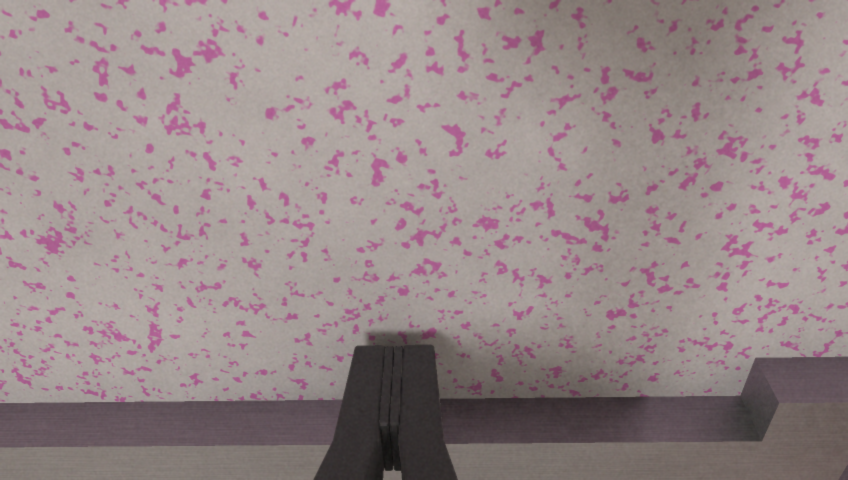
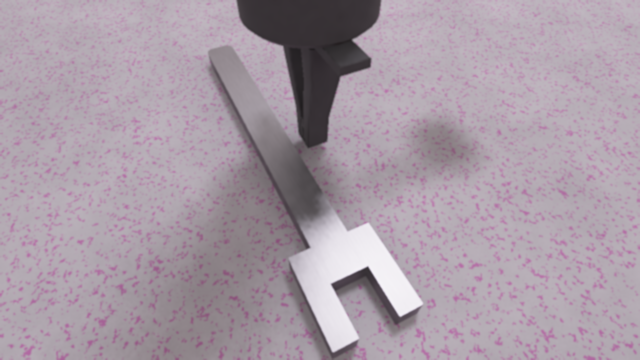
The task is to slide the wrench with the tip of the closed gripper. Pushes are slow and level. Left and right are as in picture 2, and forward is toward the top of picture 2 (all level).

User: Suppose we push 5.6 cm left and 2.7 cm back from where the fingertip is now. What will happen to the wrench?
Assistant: It slides, and turns counterclockwise by about 20° (seen from above).
